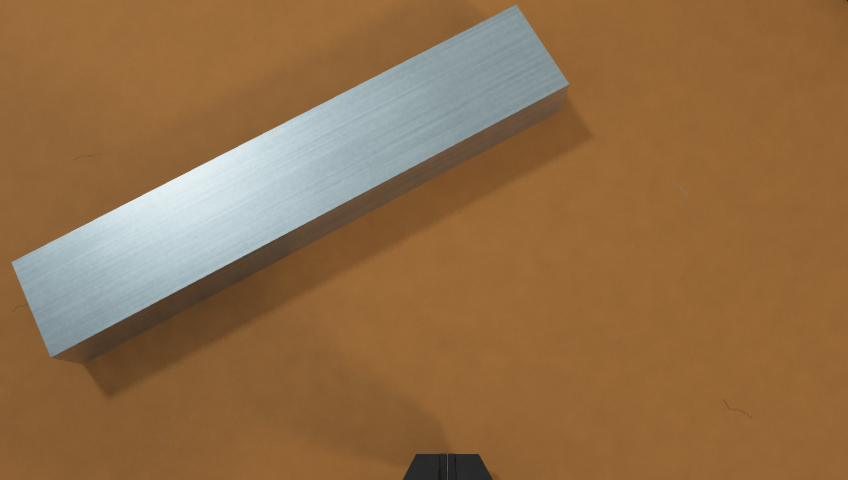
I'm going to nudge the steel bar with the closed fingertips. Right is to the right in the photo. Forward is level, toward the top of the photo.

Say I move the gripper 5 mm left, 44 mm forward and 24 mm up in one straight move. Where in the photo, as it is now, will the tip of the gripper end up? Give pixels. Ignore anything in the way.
[421, 230]

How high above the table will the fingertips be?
28 mm

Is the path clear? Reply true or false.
true
